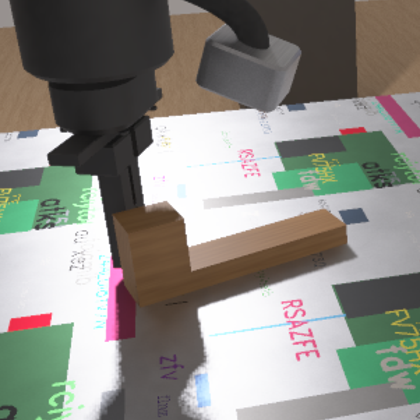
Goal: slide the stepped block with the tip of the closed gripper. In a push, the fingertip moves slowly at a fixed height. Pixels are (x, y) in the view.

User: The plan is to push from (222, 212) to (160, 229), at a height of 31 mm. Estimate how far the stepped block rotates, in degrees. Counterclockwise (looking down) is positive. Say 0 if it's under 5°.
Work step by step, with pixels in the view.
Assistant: In the view, it goes mostly left.
The center of mass is at (208, 250). Projected to the push's height, it's at (204, 220).
The push's line passes through the center of mass.
Pushing left, through the center of mass, slides it with almost no turn.
Answer: 0
